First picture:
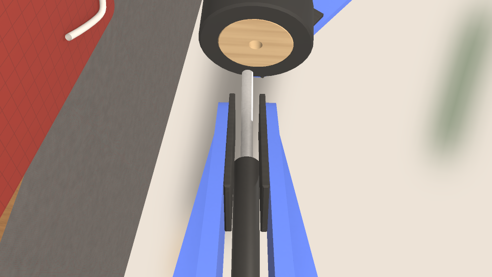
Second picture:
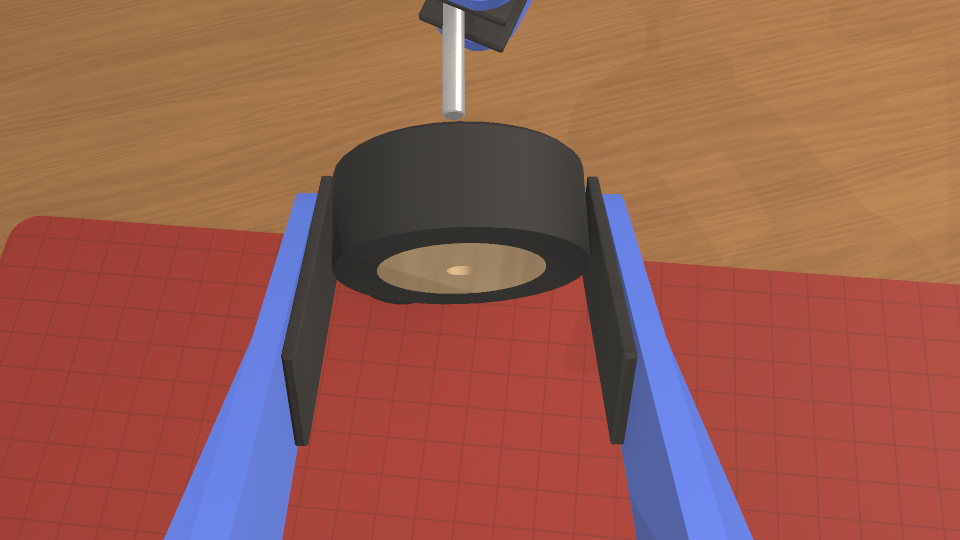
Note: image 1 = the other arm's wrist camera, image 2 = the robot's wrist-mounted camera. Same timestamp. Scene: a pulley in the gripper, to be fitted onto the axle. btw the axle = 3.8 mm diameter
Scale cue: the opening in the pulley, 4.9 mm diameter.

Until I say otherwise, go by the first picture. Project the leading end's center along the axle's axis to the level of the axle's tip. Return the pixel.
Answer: (255, 71)
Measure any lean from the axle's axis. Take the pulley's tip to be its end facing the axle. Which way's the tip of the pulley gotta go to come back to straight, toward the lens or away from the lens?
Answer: Toward
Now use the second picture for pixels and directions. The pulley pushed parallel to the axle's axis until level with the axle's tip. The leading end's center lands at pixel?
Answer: (458, 109)
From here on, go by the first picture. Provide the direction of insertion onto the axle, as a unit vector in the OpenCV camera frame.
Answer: [-0.01, 0.87, -0.49]
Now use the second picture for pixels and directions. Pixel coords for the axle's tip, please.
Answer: (453, 115)
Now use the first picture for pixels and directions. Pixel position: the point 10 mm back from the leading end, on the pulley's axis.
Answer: (257, 23)
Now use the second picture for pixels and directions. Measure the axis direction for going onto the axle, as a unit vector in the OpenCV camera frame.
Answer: [-0.01, -0.97, 0.25]
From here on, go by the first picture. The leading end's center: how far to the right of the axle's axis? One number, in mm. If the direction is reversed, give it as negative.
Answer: +3
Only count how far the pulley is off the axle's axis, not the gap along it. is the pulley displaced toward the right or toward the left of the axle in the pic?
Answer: toward the right
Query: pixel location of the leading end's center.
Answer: (255, 44)
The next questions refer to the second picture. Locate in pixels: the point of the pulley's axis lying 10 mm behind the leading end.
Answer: (460, 231)
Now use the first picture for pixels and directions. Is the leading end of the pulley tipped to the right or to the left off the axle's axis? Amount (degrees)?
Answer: 3.2 degrees left
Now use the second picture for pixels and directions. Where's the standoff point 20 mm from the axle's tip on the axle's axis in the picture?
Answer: (453, 228)
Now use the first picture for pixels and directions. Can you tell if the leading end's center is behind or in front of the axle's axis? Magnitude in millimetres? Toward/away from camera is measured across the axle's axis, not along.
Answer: 1 mm in front
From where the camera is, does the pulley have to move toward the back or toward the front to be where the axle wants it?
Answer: back
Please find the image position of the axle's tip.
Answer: (247, 72)
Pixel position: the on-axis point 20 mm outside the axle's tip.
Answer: (248, 28)
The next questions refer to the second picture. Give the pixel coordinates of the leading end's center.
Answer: (458, 174)
